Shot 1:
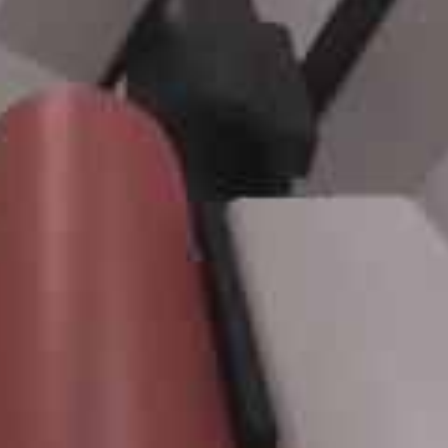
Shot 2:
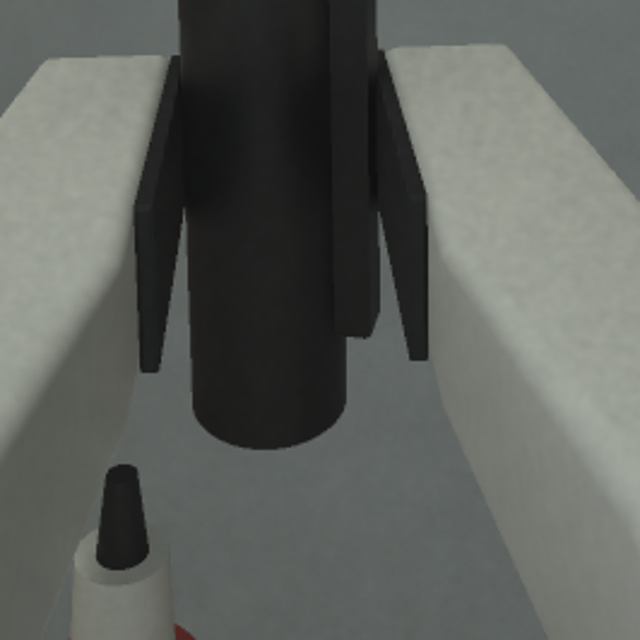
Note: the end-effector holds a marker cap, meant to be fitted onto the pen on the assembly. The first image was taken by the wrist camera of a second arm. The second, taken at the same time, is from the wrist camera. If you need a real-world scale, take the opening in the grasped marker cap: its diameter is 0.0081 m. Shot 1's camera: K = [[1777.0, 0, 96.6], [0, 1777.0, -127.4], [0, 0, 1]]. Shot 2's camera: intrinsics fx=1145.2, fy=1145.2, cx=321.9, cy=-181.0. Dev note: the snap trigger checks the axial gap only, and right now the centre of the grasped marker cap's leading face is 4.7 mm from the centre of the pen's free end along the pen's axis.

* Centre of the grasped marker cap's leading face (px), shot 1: (209, 176)
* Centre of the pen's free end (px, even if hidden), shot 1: (73, 113)
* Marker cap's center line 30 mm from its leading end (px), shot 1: (191, 27)
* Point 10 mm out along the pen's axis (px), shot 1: (73, 71)
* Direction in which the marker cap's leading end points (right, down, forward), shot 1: [-0.01, 0.24, -0.97]
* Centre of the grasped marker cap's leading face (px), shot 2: (269, 400)
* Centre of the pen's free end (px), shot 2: (121, 473)
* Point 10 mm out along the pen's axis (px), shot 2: (120, 334)
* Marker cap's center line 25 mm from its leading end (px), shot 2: (261, 62)
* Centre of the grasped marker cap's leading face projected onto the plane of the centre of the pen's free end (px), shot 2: (270, 464)
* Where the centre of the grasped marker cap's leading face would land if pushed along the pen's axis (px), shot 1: (215, 199)
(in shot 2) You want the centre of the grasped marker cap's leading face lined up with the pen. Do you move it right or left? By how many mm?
Left, 10.5 mm
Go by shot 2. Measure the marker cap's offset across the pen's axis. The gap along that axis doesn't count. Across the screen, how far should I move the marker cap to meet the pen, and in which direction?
10.5 mm to the left
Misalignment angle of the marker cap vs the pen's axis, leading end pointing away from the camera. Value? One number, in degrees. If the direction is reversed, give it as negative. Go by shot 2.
5
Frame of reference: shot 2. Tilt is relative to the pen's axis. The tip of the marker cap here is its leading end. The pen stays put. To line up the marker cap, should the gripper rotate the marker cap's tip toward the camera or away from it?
Rotate the tip 5° toward the camera.
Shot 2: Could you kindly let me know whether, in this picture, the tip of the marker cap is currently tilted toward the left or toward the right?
The tip is tilted toward the right.
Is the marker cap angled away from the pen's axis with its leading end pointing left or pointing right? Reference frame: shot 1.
Left
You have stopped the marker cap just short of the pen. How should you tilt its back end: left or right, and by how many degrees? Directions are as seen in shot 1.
Left, 2°
